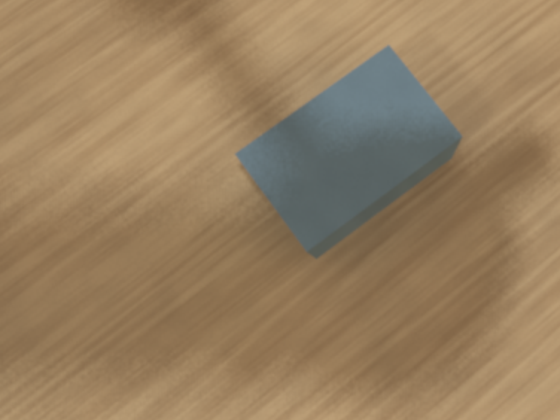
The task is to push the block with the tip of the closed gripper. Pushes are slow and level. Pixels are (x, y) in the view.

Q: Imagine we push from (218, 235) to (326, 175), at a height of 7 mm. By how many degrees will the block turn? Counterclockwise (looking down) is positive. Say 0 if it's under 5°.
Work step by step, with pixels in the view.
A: In the view, it goes mostly right.
The center of mass is at (351, 156). Projected to the push's height, it's at (352, 160).
The push's line passes through the center of mass.
Pushing right, through the center of mass, slides it with almost no turn.
Answer: 0
